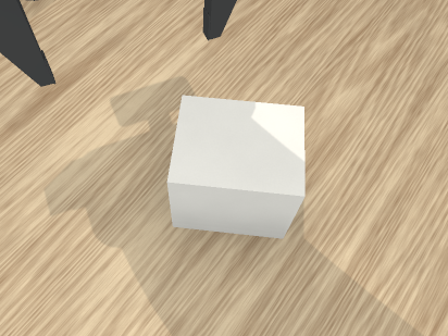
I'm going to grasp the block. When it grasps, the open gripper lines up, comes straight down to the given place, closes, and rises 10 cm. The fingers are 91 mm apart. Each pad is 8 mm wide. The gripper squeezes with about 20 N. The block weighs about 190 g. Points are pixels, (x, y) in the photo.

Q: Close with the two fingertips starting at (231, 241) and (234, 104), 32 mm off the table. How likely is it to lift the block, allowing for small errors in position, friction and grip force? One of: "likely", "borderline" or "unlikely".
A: likely
